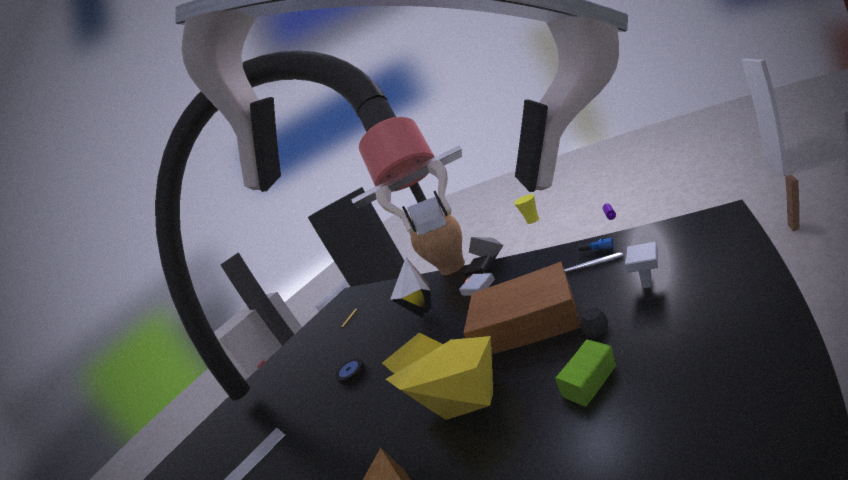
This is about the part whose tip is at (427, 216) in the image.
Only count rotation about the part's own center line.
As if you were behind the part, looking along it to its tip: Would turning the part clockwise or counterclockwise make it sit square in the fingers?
clockwise

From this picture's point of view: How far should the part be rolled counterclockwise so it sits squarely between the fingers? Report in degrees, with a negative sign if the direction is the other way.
+5.6
